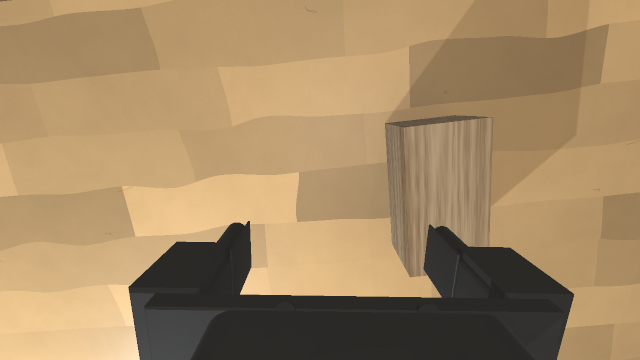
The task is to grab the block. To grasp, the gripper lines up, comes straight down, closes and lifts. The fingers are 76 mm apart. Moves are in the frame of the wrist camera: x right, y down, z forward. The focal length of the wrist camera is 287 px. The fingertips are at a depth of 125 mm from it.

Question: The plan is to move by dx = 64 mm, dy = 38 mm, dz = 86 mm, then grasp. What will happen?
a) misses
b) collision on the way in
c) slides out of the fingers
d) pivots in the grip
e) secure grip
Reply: a
